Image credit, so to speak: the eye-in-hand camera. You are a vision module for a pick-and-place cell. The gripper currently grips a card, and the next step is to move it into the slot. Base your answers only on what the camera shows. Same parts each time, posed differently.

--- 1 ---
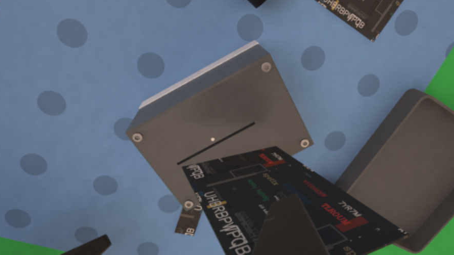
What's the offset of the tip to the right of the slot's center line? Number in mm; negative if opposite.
+8
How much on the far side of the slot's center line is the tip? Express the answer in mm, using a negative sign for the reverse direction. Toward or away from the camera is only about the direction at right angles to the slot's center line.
-3
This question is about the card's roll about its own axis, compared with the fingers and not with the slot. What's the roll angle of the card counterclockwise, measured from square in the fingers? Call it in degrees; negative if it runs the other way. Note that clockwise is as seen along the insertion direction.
-26
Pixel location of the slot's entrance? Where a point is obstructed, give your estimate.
[215, 143]
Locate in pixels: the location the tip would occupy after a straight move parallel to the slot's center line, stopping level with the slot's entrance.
[228, 137]

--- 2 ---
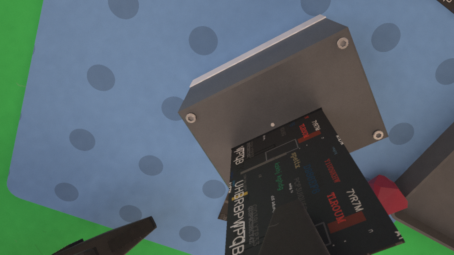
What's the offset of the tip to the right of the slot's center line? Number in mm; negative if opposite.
0
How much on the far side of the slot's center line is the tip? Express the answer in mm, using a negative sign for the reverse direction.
0
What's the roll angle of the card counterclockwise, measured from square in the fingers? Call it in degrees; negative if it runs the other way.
0
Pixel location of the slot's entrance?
[275, 129]
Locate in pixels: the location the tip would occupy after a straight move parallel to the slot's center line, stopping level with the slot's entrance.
[275, 129]

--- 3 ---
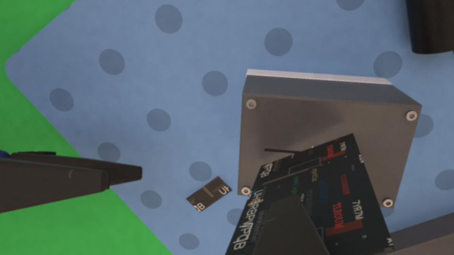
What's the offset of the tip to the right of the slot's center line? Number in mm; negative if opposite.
-3
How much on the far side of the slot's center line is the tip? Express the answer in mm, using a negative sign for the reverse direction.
-7
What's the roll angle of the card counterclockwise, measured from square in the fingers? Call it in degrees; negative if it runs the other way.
+1
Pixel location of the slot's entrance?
[312, 153]
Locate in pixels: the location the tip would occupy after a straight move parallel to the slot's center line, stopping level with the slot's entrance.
[303, 145]

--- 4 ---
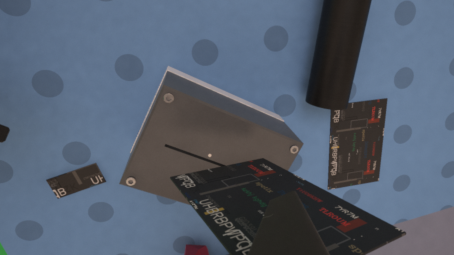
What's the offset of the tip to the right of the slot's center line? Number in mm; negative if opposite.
+7
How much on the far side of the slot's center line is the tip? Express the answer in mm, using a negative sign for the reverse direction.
-8
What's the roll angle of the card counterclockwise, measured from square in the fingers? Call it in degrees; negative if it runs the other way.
-30
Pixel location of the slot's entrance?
[207, 160]
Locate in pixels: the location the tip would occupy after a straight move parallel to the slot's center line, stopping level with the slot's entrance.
[215, 146]
